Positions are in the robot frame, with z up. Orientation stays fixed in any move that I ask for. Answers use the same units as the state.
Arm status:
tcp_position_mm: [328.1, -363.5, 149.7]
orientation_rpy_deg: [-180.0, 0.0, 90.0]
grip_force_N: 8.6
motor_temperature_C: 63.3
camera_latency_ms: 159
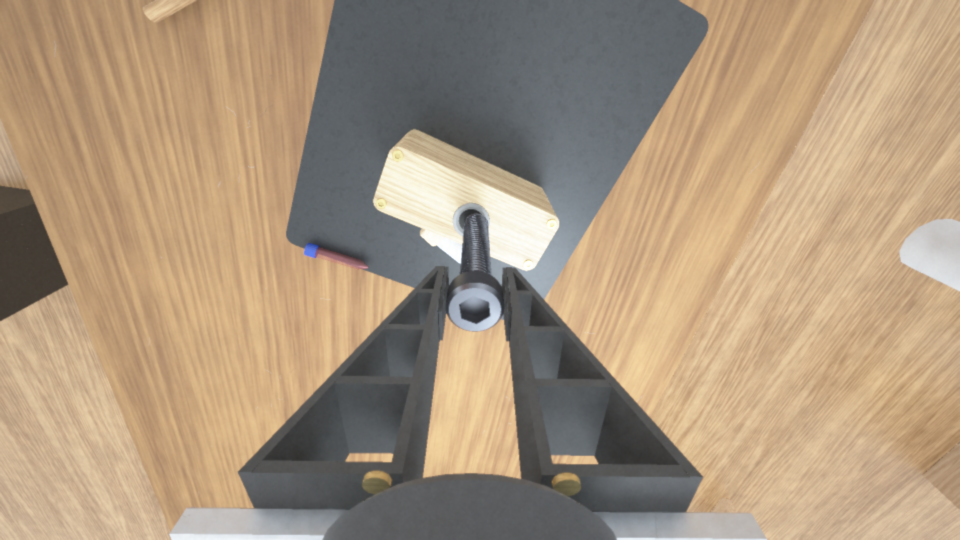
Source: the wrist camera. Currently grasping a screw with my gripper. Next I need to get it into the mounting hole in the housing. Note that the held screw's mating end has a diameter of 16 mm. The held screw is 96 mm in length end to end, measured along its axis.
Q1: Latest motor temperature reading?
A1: 63.3 C
